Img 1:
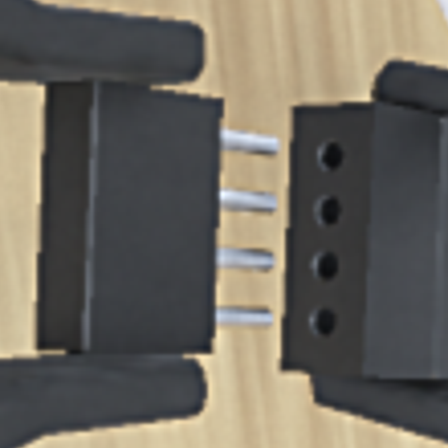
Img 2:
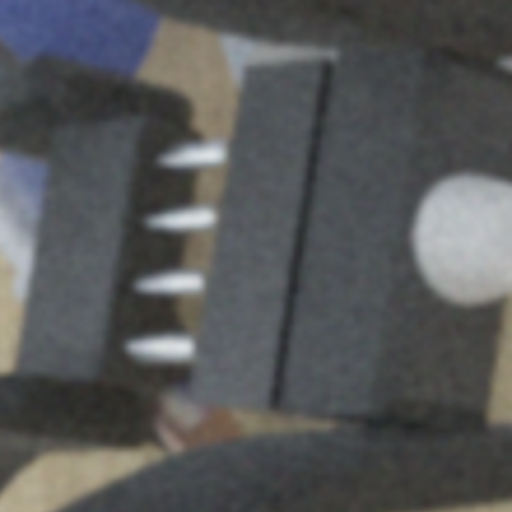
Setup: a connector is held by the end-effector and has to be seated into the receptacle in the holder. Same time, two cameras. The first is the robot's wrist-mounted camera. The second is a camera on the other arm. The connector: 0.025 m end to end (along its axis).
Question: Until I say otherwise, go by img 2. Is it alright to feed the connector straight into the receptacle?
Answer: Yes. It's lined up and straight, so push it straight in.

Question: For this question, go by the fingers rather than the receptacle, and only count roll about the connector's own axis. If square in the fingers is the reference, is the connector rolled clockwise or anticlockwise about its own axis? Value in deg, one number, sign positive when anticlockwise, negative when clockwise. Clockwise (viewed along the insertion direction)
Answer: 0
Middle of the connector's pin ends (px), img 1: [267, 232]
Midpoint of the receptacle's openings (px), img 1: [326, 238]
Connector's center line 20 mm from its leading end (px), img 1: [107, 219]
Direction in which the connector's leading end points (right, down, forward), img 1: [0.62, 0.05, 0.78]
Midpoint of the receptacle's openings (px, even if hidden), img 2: [272, 246]
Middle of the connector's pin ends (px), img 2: [217, 249]
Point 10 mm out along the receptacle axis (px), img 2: [202, 248]
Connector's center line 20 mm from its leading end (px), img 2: [91, 257]
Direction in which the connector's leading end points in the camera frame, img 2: [0.70, -0.03, -0.71]
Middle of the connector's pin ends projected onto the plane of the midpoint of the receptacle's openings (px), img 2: [274, 247]
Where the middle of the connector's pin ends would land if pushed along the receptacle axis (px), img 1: [324, 238]

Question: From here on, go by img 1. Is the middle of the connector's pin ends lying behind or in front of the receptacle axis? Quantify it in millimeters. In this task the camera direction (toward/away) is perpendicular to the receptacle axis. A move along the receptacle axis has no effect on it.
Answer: Behind, 0.2 mm
